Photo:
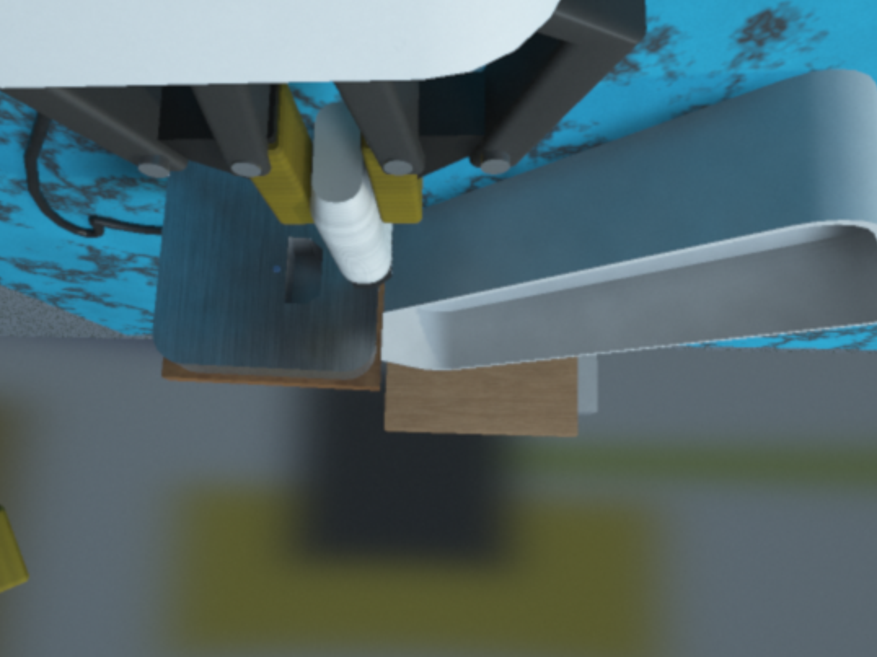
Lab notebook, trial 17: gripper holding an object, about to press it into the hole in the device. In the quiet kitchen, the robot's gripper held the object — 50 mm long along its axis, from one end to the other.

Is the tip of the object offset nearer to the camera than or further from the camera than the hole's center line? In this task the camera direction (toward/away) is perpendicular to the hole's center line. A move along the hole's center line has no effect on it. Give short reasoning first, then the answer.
Tip at [374, 252], hole at [304, 270]
Gap along the axis ≈ 23.6 mm
Pushed straight in, it lands at [373, 280]
Its miss has a component of 19.4 px nearer to the camera
Scale that way ≈ 3.26 px/mm
Offset = 19.4 / 3.26 = 6.0 mm
=> nearer
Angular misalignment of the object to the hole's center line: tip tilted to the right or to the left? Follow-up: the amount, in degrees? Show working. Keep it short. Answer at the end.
Tip at [374, 252]
30 mm back along its center line: [355, 201]
If it were straight, that would be at [374, 202]
The difference has a component of 18.4 px to the left
At about 4.74 px/mm, that's 18.4 / 4.74 = 3.9 mm
Its rear end leans asin(3.9 / 30) = 7° that way, so its tip points to the right
=> right, 7 deg
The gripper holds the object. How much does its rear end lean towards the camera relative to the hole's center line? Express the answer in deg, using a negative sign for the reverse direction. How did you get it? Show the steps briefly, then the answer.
Tip at [374, 252]
30 mm back along its center line: [355, 201]
If it were straight, that would be at [374, 202]
The difference has a component of 4.7 px further from the camera
At about 4.54 px/mm, that's 4.7 / 4.54 = 1.0 mm
Its rear end leans asin(1.0 / 30) = 2° that way, so its tip points nearer to the camera
=> -2
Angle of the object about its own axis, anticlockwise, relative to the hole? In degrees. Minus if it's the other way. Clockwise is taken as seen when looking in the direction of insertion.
1
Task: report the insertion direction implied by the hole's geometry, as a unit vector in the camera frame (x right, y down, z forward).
[-0.08, 0.13, 0.99]
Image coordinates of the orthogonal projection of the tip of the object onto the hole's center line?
[294, 241]
